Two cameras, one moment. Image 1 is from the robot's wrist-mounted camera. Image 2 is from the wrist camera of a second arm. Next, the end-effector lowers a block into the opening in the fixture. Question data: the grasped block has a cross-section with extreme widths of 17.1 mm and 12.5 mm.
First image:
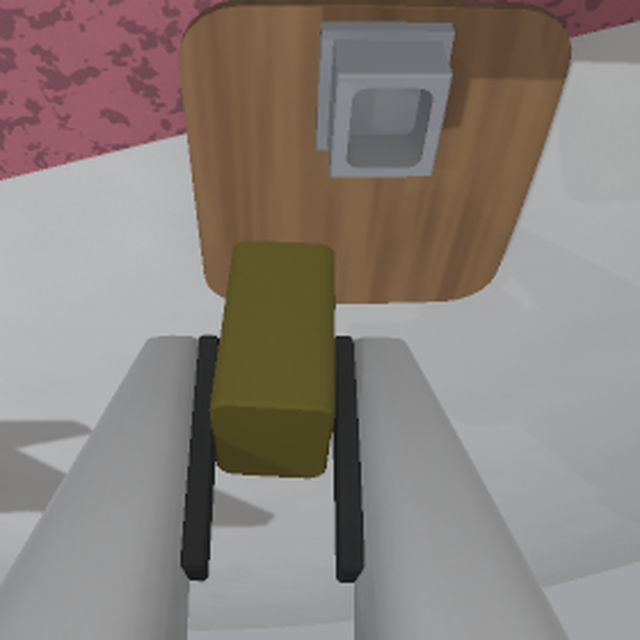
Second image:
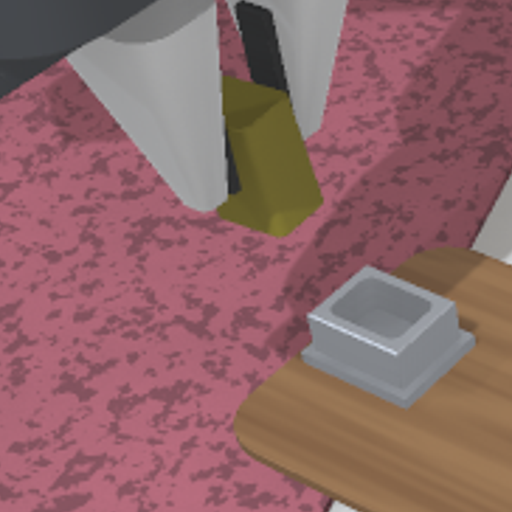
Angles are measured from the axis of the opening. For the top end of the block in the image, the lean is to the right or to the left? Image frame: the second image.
left
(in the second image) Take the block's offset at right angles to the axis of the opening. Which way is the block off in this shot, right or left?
It's off to the left.
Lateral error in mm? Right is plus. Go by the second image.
-16 mm
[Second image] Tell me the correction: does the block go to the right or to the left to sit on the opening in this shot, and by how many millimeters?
To the right, 16 millimeters
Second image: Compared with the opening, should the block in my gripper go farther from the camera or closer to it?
It should go farther from the camera.
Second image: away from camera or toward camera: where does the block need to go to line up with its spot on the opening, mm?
away from camera, 9 mm
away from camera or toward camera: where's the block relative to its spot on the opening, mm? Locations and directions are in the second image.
toward camera, 9 mm
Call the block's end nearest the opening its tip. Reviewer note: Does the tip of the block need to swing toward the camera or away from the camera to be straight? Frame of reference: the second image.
The tip needs to swing 2° away from the camera.
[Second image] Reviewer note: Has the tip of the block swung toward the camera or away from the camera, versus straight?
The tip has swung 2° toward the camera.
